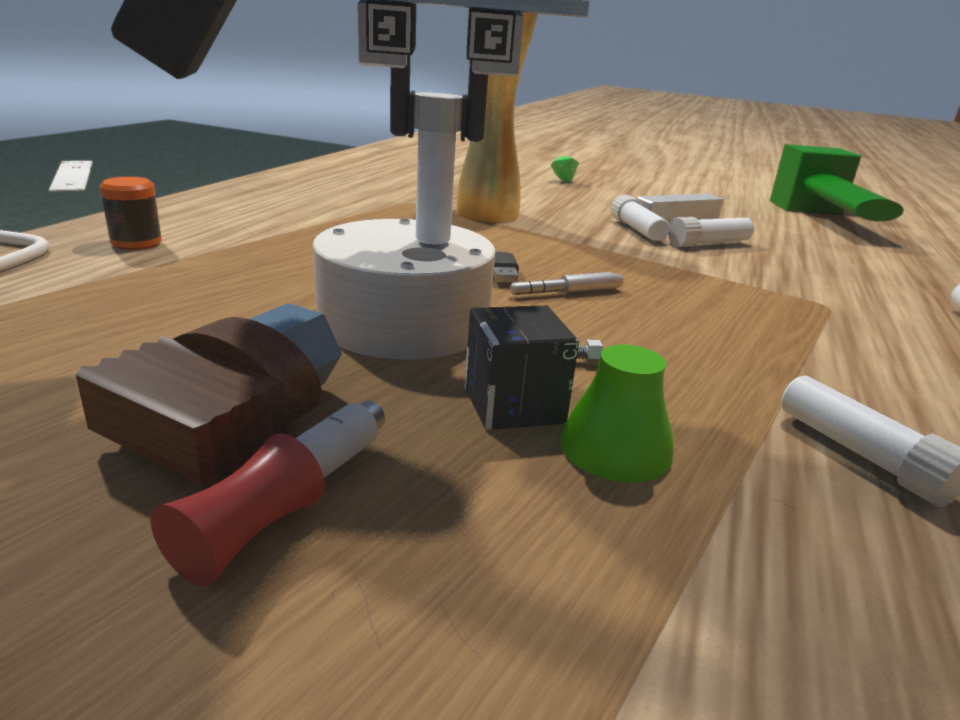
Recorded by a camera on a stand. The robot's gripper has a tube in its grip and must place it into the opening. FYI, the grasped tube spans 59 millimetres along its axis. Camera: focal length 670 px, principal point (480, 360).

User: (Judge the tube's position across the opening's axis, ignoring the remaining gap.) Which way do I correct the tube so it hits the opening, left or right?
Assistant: left
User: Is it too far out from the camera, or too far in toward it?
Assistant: Too far out from the camera, 16.1 mm.
